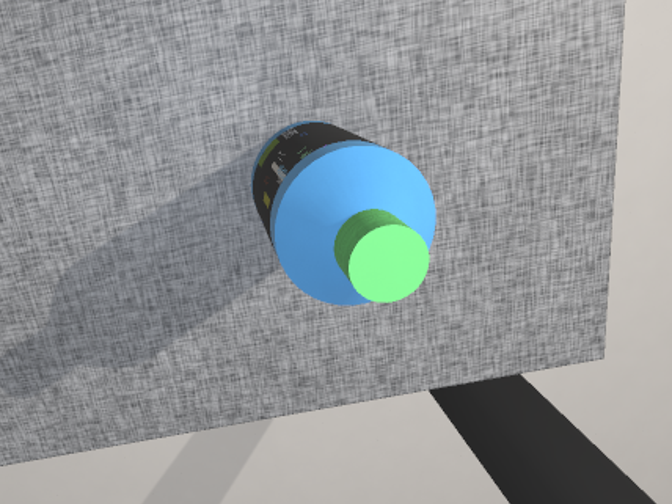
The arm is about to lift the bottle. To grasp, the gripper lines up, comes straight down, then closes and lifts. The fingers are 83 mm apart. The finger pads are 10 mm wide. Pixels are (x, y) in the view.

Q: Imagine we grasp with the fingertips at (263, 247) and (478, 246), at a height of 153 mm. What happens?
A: It's held firmly, and lifts cleanly.
